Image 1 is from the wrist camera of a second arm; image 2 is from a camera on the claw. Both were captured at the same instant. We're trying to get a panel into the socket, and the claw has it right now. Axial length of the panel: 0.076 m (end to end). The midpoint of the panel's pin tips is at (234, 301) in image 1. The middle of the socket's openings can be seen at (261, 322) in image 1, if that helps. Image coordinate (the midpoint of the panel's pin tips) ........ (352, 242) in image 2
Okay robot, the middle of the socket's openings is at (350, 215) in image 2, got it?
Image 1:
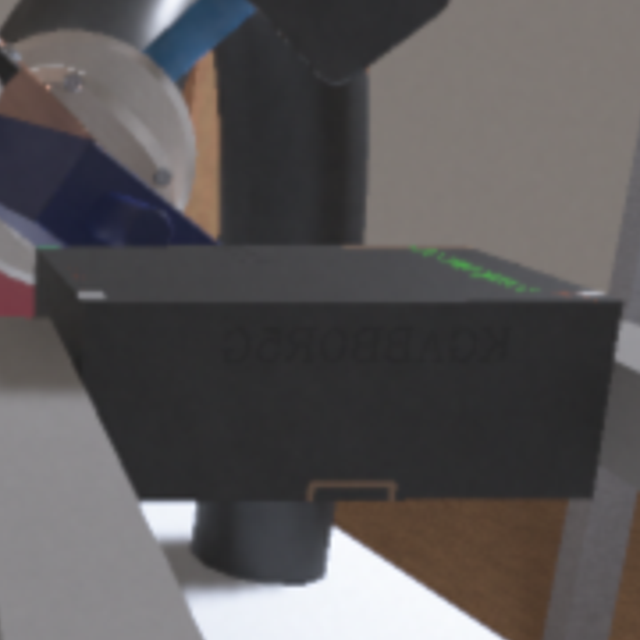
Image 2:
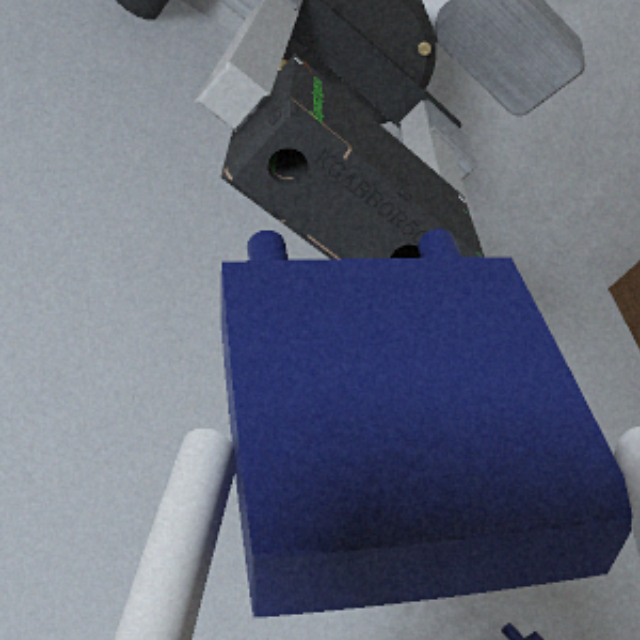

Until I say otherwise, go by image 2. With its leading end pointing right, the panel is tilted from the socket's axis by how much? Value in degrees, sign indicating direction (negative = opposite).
-7

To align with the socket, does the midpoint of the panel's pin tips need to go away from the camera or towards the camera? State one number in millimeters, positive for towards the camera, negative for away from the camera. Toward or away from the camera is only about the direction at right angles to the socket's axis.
0

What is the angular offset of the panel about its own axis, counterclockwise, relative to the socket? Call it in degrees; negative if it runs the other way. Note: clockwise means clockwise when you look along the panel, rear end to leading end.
37

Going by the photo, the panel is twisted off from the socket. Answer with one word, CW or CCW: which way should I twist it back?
CW

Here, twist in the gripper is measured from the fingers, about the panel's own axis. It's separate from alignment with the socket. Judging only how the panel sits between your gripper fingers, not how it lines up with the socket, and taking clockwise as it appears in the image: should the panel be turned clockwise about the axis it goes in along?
No

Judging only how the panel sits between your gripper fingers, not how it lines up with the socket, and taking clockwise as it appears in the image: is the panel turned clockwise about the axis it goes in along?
Yes

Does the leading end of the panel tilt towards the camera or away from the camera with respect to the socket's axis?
towards

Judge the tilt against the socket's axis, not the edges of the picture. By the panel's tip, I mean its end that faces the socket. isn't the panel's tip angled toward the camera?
yes
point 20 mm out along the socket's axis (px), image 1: (217, 291)
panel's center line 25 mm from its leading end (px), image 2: (376, 324)
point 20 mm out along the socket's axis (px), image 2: (353, 263)
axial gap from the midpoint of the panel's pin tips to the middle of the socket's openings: 12 mm
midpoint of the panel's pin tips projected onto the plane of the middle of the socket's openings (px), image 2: (350, 214)
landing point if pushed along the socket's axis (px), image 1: (262, 321)
